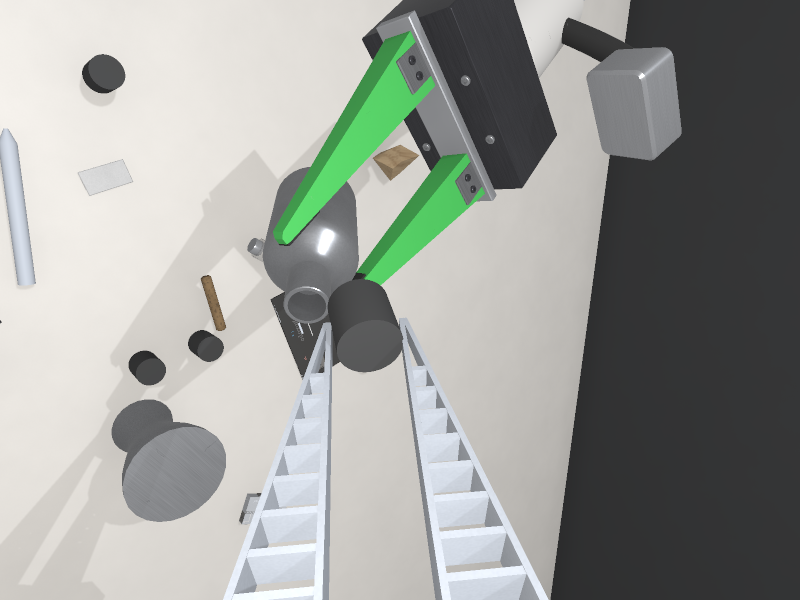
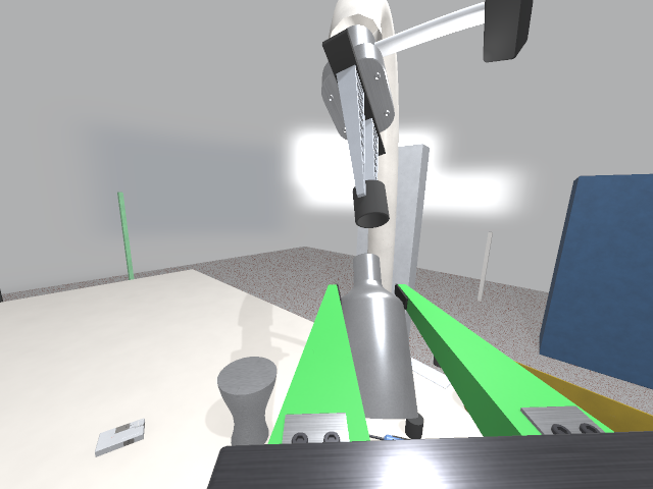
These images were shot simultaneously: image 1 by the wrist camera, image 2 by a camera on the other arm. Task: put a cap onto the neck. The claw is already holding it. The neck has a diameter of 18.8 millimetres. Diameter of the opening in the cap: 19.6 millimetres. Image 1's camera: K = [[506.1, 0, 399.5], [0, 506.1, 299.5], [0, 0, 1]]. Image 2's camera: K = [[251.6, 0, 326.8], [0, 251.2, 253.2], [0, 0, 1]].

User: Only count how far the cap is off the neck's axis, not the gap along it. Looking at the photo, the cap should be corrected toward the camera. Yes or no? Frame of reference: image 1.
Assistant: No
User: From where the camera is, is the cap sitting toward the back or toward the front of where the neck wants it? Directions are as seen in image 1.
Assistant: front
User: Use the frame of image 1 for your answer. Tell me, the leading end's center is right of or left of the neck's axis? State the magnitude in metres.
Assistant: right, 0.019 m
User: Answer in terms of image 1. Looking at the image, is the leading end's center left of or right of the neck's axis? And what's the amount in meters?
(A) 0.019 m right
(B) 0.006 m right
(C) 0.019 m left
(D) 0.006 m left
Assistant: A
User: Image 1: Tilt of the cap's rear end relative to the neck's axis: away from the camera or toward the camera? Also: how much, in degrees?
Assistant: toward, 1.0°
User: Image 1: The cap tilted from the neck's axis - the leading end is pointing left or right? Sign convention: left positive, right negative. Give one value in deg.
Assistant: 8.4
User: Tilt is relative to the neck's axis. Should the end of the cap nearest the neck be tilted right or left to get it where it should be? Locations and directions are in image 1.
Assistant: right
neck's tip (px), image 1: (307, 306)
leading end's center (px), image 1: (357, 304)
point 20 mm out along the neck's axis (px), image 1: (304, 338)
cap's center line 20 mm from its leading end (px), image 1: (368, 338)
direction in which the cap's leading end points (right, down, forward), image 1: [-0.24, -0.57, 0.79]
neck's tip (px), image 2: (366, 259)
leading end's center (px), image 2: (372, 220)
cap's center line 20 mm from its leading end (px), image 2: (369, 195)
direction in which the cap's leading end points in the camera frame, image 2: [0.04, 0.93, -0.36]
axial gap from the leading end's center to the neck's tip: 0.016 m
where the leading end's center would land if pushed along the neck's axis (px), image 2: (373, 242)
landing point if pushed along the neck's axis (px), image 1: (356, 279)
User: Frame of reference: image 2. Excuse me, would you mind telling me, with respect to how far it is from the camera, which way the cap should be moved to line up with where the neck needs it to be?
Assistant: Farther from the camera
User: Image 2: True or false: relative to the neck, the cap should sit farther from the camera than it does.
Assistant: True
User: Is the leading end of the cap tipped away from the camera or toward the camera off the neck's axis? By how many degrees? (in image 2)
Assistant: away, 8.2°
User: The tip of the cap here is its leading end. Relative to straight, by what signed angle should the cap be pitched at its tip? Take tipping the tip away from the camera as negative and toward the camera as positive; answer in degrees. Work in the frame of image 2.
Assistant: +8.2°
